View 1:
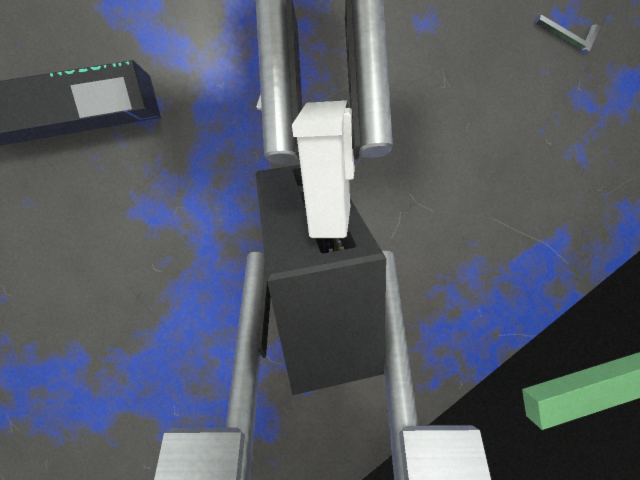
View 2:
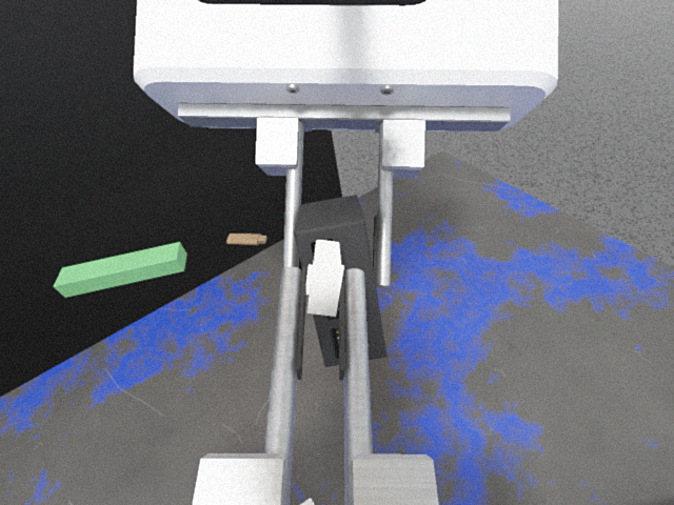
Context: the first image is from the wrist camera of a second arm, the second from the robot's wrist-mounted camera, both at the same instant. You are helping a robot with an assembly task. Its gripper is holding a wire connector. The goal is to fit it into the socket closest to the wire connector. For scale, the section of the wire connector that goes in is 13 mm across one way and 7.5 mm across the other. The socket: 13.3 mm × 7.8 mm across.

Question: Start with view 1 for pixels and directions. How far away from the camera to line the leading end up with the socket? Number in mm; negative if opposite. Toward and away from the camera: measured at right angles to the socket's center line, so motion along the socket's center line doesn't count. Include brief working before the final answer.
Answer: View 1: leading end at (331, 221), socket at (332, 233)
View 2: leading end at (325, 259), socket at (325, 258)
Let g be the gap along the axis, d the offset away from view 1's camera, and s the offset to the right in view 1
s ≈ 0.0 mm
In view 1 it looks 2.6 mm out along the axis: 0.84 g + 0.55 d = 2.6
In view 2 it looks 0.1 mm out along the axis: 0.38 g + 0.93 d + 0.02 s = 0.1
Solving: g = 4.1 mm, d = -1.6 mm
=> 1.6
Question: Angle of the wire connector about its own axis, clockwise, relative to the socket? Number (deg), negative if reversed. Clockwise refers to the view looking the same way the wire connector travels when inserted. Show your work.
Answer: Across its leading end, its midline runs from (313, 221) to (348, 221)
Matched to the socket, that would run from (313, 224) to (348, 218)
So it's rolled about 19° clockwise
=> 19
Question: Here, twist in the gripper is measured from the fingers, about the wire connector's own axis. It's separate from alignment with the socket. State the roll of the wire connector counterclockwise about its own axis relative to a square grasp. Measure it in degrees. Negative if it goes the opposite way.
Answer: -6
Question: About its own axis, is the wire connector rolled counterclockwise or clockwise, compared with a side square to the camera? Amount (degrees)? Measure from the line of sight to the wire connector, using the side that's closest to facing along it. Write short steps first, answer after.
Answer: Across its leading end, its midline runs from (313, 221) to (348, 221)
Square to the camera, that would run from (313, 222) to (348, 219)
So it's rolled about 8° clockwise
=> 8 degrees clockwise
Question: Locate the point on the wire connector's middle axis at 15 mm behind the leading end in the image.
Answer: (325, 153)
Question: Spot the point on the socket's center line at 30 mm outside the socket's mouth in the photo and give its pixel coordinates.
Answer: (320, 90)
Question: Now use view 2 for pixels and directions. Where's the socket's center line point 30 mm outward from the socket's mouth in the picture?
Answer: (324, 302)
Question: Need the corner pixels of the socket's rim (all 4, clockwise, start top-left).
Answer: (310, 242), (333, 238), (340, 274), (317, 278)
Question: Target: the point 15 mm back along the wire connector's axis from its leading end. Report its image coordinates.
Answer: (325, 279)
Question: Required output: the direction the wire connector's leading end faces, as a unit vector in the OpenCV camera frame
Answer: [-0.03, -0.35, 0.94]
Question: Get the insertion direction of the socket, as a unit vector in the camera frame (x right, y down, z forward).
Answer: [-0.03, -0.35, 0.94]
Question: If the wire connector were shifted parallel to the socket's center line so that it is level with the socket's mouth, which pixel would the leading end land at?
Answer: (325, 254)
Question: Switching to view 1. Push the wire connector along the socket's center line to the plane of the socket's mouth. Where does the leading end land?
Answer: (332, 237)
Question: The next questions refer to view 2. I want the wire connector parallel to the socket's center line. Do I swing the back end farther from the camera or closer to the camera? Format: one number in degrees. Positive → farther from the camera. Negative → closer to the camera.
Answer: 0
